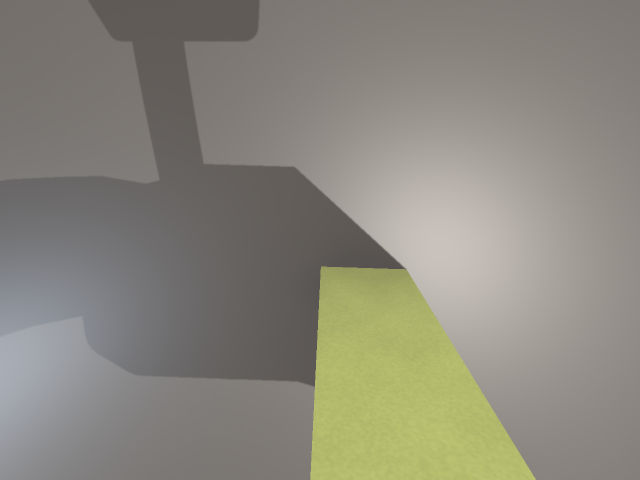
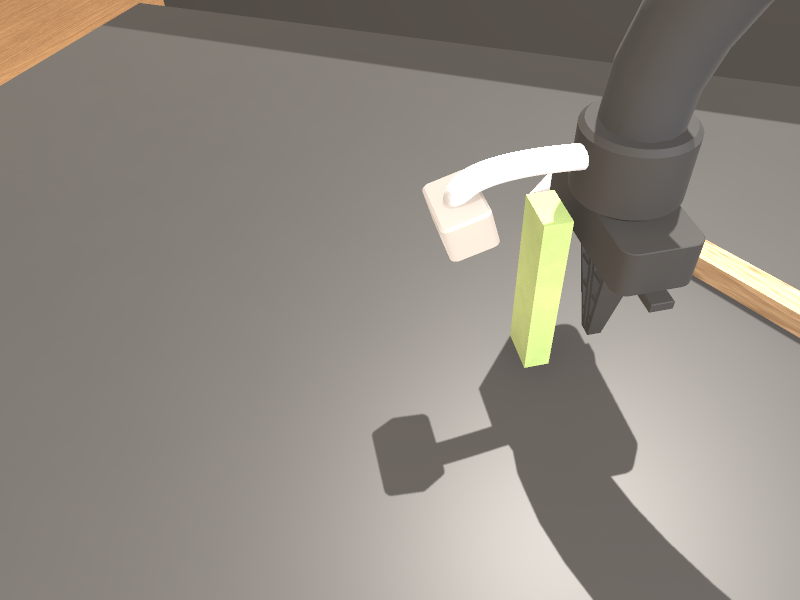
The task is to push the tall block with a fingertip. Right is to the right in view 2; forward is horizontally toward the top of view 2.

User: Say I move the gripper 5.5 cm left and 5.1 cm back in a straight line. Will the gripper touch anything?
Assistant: Yes
